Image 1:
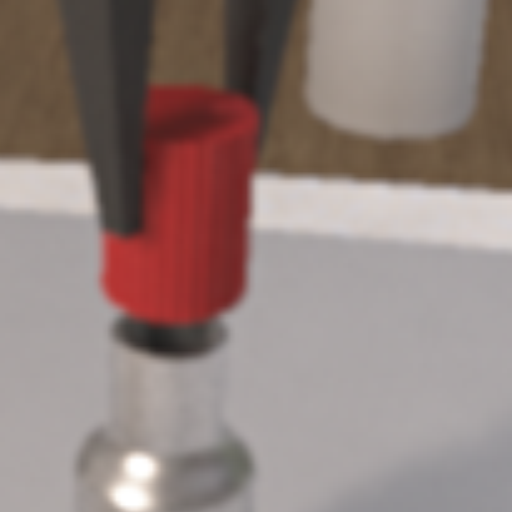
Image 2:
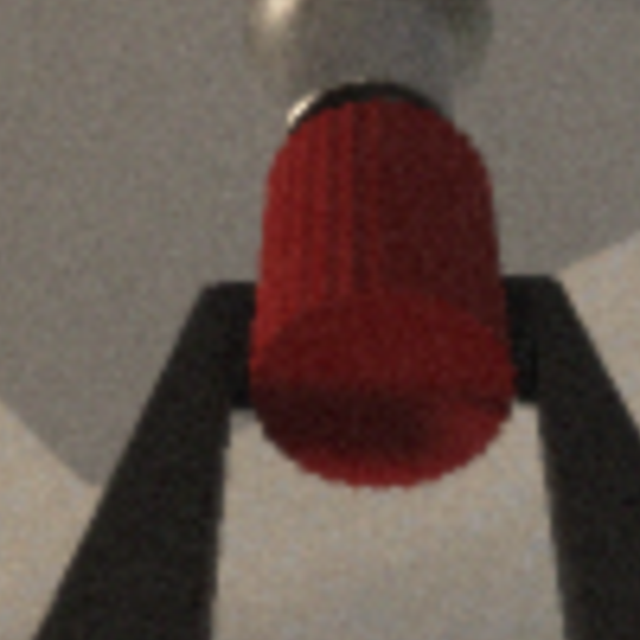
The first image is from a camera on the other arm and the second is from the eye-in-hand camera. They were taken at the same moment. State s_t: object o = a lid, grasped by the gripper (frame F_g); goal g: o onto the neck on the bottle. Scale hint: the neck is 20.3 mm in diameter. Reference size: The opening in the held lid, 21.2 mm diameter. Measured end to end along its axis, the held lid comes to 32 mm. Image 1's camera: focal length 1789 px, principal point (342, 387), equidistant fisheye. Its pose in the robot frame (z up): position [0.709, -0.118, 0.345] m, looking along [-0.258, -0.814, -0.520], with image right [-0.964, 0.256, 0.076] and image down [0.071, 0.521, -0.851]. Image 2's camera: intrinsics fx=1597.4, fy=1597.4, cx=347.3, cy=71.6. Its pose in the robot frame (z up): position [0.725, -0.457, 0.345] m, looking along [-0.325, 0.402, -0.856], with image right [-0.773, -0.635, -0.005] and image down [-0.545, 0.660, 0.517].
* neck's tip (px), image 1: (169, 329)
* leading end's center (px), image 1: (174, 286)
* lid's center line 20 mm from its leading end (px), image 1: (178, 179)
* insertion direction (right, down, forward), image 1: [-0.08, 0.85, 0.52]
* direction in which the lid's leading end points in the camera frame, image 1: [-0.08, 0.85, 0.52]
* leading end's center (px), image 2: (378, 194)
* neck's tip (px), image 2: (369, 153)
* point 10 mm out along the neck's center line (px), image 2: (369, 204)
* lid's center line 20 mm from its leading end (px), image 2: (380, 311)
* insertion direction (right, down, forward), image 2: [0.00, -0.52, 0.86]
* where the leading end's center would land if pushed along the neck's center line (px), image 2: (377, 153)
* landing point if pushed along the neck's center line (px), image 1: (172, 327)

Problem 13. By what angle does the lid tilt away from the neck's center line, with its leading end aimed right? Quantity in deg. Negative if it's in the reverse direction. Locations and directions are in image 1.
0
